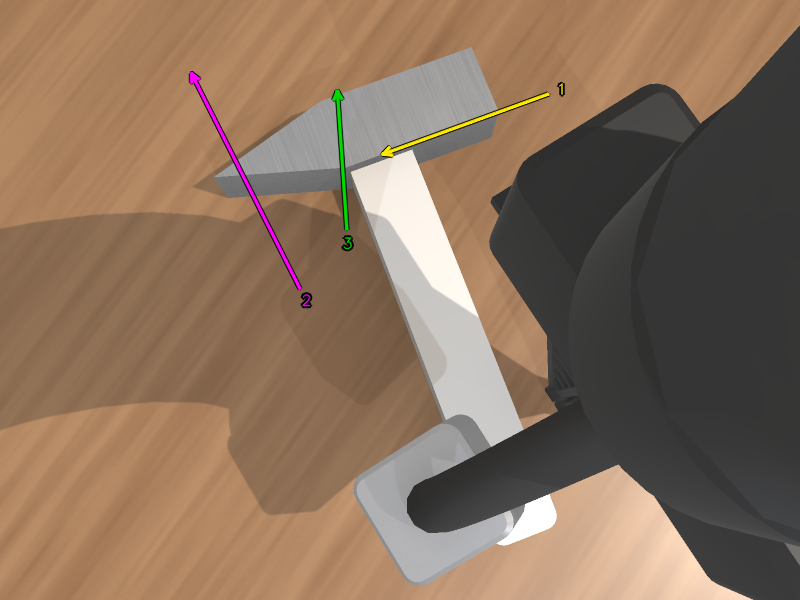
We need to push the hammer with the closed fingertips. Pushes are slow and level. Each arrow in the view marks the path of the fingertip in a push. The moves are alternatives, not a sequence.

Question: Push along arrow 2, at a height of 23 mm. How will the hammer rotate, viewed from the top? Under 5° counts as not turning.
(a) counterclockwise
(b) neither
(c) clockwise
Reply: c

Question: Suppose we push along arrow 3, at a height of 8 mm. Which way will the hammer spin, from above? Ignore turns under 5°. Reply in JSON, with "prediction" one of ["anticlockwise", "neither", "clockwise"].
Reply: {"prediction": "clockwise"}
